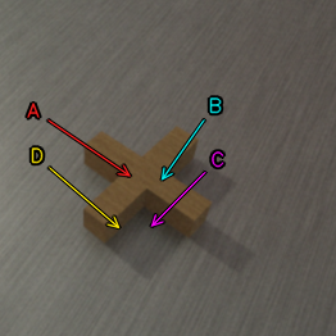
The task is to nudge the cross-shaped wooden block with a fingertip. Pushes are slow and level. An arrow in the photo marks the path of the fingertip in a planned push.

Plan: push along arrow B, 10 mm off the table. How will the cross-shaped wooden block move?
It slides, and turns clockwise by about 15° (seen from above).
